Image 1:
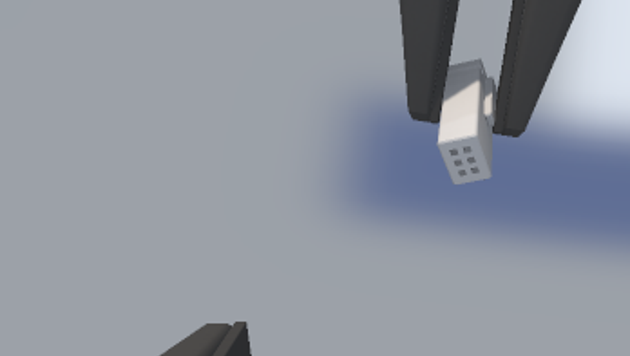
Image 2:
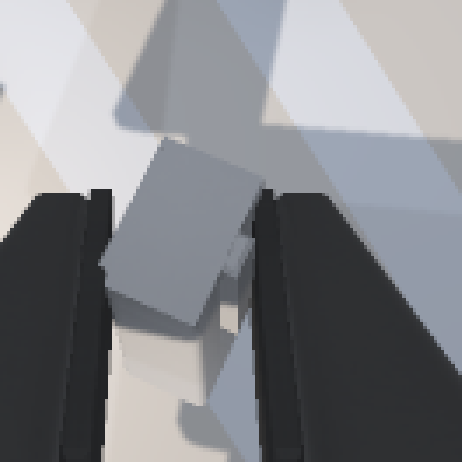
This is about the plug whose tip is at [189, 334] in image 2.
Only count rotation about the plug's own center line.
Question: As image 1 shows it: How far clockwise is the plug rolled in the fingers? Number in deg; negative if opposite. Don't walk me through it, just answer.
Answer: -25.1
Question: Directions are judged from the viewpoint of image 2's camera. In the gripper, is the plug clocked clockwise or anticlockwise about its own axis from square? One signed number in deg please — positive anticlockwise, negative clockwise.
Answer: -25.1
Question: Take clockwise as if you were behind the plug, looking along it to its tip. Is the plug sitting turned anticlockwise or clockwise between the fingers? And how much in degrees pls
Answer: clockwise, 25.1°
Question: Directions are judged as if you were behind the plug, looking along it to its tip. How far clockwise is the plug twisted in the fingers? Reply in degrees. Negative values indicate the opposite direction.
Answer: 25.1
